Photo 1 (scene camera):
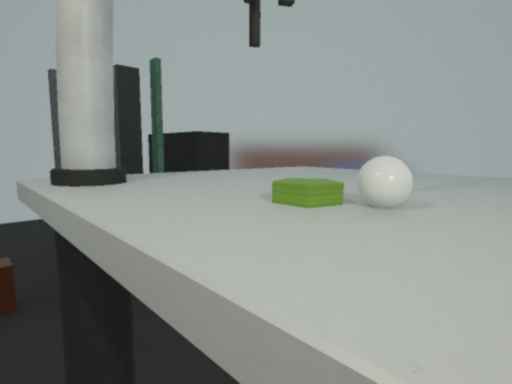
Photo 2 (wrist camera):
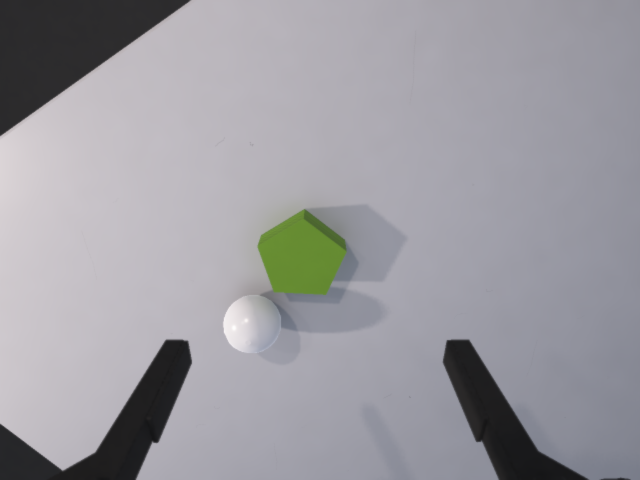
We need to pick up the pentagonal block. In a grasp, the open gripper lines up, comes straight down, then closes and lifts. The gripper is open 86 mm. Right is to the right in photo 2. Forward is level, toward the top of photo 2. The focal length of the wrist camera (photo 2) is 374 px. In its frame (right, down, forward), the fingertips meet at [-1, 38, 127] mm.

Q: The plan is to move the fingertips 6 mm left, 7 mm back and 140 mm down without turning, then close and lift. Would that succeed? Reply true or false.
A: false

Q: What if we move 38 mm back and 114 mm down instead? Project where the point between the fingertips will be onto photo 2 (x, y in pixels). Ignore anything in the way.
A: [317, 276]

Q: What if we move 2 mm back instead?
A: [317, 354]

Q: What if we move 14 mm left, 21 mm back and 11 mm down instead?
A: [282, 373]

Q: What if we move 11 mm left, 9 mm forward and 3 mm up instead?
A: [283, 336]
